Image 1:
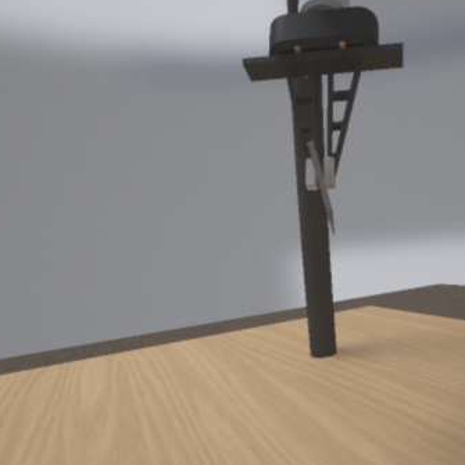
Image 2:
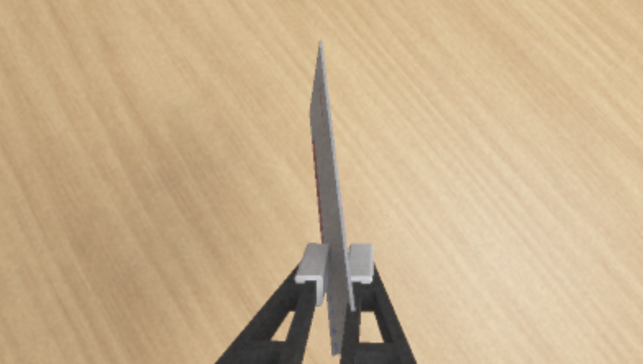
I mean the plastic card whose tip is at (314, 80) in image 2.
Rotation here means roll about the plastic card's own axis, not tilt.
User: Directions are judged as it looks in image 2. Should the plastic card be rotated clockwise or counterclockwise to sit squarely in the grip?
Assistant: counterclockwise

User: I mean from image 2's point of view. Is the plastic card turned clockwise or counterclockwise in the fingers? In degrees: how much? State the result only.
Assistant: clockwise, 11°

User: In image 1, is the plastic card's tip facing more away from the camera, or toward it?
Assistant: toward

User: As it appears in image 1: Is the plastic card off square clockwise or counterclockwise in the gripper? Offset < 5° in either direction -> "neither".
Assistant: counterclockwise
